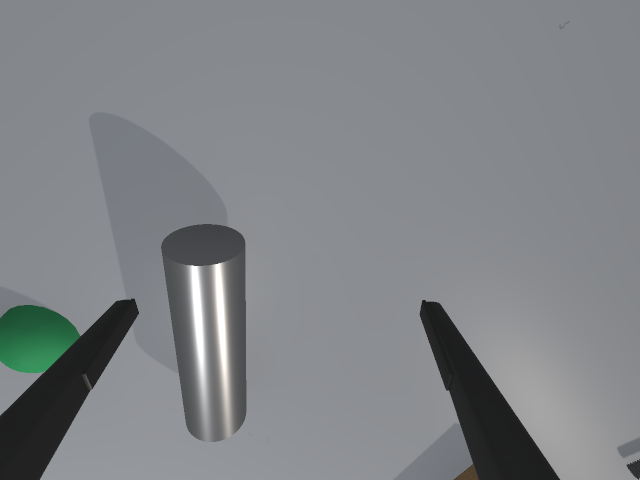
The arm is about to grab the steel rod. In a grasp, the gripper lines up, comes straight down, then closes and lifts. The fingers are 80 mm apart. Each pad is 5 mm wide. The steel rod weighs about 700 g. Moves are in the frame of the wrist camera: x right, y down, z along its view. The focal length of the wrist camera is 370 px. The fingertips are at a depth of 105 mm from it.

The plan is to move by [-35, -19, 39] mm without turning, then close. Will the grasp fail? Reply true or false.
true

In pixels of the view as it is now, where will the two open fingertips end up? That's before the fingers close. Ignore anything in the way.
[96, 238] and [303, 239]

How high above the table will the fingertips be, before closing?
20 mm

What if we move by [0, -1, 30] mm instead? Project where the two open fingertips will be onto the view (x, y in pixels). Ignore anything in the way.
[178, 287] and [398, 288]
